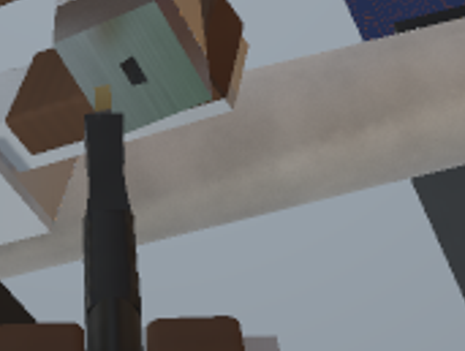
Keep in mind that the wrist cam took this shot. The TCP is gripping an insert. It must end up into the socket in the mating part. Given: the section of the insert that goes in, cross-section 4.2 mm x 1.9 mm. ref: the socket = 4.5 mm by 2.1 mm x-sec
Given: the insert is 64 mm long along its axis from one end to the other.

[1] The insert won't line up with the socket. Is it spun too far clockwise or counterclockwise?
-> It's spun 26° too far clockwise.
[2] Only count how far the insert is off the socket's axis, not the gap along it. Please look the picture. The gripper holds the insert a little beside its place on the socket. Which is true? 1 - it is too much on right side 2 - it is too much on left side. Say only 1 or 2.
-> 2
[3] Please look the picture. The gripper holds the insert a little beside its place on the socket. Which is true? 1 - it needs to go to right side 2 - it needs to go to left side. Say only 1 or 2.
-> 1
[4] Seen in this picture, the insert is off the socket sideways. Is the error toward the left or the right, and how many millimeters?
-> Toward the left, 3.7 mm
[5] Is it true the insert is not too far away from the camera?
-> Yes
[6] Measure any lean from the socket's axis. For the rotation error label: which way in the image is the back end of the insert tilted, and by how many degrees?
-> Right, 2°
